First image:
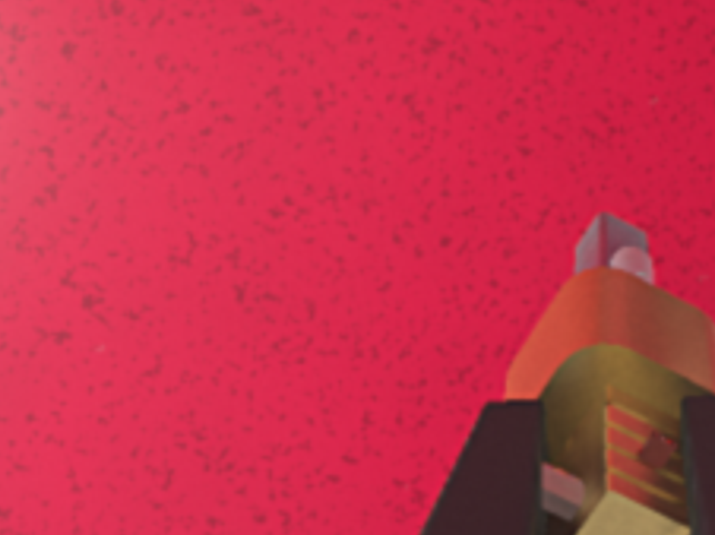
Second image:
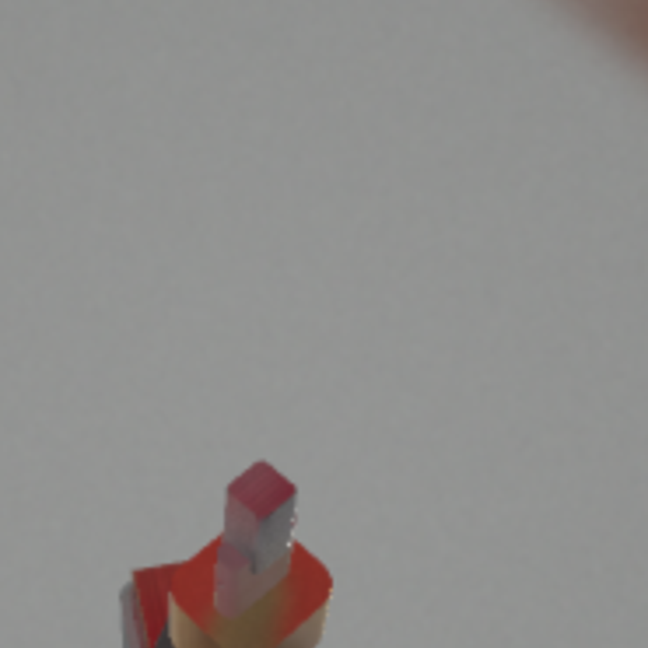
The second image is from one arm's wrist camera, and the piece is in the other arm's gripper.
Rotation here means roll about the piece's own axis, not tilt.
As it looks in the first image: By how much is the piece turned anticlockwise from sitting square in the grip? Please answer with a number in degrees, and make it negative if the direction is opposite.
-32
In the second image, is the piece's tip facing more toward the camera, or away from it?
Toward
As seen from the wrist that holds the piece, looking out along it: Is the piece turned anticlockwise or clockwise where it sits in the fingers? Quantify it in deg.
32 degrees clockwise
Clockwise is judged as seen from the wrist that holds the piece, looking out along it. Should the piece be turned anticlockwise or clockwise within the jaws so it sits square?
Anticlockwise
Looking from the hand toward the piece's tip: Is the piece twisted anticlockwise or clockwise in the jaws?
Clockwise
